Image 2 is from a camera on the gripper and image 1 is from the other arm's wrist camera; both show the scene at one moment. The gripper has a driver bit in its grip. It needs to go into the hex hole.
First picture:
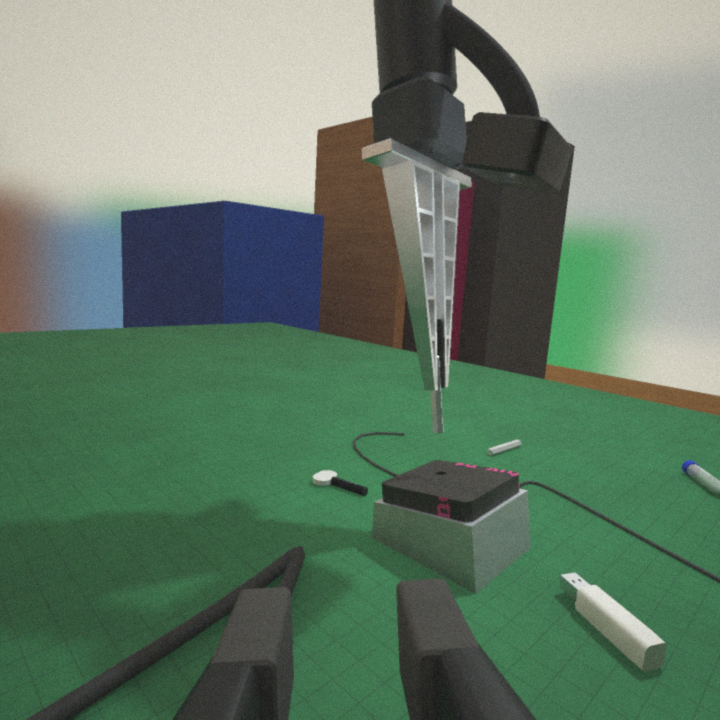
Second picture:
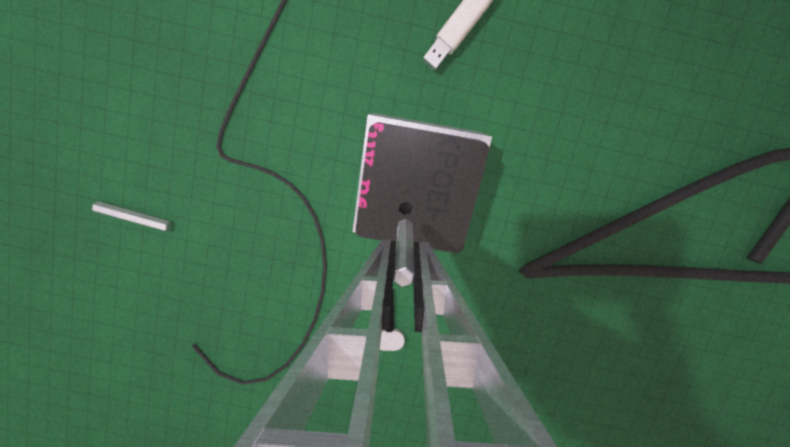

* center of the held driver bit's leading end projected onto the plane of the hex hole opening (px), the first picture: [440, 473]
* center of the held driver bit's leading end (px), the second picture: [404, 225]
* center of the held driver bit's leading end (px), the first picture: [438, 432]
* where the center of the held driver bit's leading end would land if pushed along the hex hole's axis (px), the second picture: [405, 208]
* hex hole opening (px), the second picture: [405, 208]
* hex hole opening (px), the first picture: [441, 473]
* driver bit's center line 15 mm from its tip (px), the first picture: [436, 405]
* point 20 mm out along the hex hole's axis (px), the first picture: [438, 437]
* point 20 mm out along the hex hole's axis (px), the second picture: [405, 223]
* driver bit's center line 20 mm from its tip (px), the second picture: [404, 246]
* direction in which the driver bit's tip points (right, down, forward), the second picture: [0.04, -0.35, 0.94]
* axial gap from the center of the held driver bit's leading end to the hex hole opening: 22.8 mm
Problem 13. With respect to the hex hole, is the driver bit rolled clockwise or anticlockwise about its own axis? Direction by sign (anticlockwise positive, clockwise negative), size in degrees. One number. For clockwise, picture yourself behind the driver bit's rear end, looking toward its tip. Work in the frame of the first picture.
0.0
